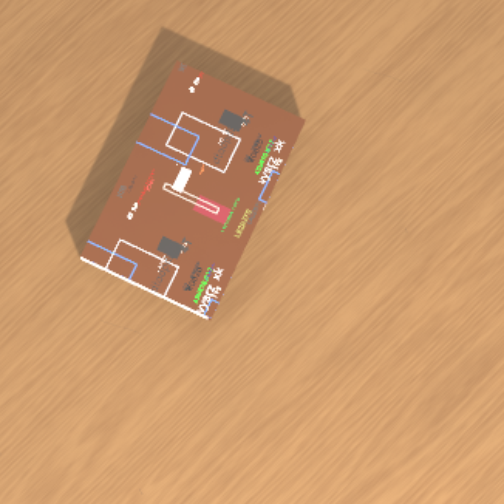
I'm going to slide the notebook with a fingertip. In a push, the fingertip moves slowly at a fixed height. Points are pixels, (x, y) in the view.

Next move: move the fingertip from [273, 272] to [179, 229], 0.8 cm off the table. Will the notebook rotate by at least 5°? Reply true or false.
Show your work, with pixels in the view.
In the view, it goes mostly left.
The center of mass is at [193, 189].
The push's line passes below the center of mass.
Pushing left, below the center of mass, turns it clockwise.
Answer: true
